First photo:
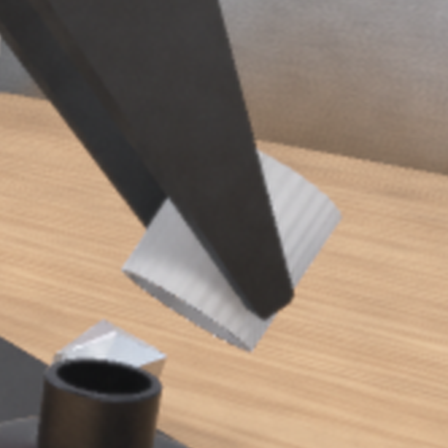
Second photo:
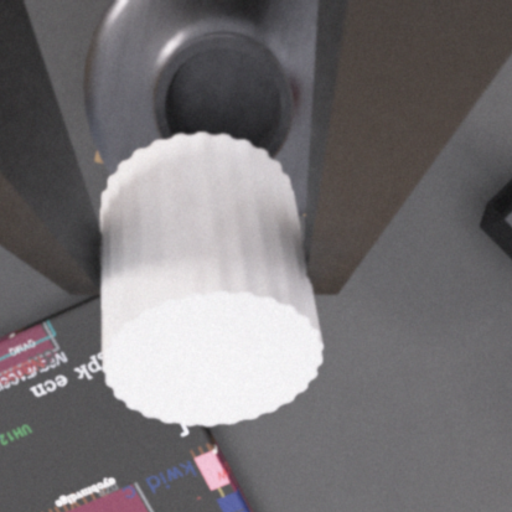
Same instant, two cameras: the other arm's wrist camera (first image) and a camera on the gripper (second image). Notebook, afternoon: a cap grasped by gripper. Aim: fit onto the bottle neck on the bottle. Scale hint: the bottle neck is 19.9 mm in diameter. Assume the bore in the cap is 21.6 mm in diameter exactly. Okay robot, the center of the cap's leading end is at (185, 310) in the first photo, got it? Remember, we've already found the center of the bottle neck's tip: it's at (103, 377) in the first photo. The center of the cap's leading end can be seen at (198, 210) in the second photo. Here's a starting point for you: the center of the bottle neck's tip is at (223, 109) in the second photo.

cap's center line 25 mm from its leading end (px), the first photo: (271, 182)
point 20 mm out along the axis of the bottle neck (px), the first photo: (120, 263)
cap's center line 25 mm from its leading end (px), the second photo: (214, 360)
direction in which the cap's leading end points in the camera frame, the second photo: [-0.12, -0.80, 0.59]
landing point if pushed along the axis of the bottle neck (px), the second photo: (203, 191)
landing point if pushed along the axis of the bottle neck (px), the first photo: (173, 382)
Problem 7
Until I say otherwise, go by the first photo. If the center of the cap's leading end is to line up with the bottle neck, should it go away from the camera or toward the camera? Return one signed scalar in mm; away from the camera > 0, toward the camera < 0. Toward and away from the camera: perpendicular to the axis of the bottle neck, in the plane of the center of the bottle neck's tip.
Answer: -2.7
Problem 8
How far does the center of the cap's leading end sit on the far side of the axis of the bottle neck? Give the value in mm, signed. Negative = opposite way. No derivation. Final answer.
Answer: 2.7
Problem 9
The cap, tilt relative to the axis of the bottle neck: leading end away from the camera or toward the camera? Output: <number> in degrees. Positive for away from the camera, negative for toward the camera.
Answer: -22
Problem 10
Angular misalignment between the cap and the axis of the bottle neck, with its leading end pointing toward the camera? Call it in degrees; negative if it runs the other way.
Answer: 22
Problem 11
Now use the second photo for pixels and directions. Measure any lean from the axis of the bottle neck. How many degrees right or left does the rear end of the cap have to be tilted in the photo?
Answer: 6° left.
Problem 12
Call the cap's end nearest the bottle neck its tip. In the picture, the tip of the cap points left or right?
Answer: left
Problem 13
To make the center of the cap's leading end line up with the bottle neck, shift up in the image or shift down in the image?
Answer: up
